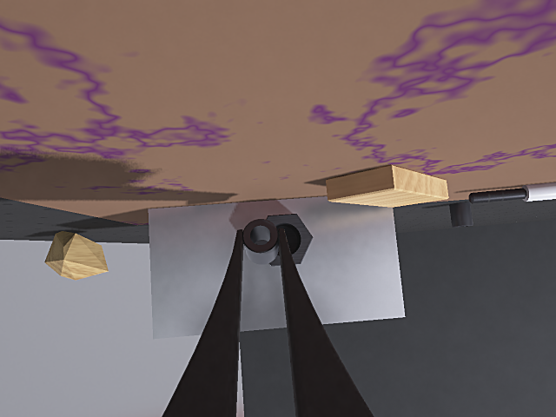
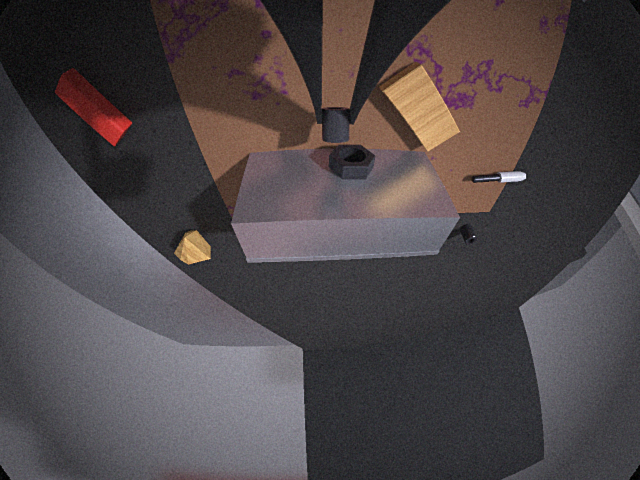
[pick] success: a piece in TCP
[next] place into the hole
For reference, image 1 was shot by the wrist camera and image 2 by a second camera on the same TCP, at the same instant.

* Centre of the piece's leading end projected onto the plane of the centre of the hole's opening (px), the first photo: x=262, y=249
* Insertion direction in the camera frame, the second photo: [0.00, 0.58, 0.81]
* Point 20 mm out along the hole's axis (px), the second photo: x=355, y=125
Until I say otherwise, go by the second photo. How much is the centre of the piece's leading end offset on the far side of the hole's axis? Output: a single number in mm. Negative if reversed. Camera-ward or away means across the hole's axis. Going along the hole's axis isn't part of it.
-5.5
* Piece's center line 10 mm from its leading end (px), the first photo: x=261, y=241
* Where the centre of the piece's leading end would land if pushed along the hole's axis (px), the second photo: x=334, y=158
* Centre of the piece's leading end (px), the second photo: x=335, y=139
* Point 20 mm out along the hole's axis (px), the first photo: x=286, y=237
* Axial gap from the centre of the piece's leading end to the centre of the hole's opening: 13.0 mm
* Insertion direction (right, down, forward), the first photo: [-0.04, 0.12, 0.99]
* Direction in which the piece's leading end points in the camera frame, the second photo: [0.03, 0.79, 0.61]
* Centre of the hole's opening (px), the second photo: x=352, y=154
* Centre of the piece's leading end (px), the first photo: x=262, y=248
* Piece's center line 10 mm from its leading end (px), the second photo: x=335, y=122
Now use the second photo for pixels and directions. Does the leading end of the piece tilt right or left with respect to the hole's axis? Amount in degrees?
4° right
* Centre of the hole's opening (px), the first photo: x=284, y=239
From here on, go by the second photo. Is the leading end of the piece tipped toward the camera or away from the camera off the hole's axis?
Toward
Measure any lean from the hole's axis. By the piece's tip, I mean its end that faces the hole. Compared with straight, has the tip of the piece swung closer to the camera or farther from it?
closer
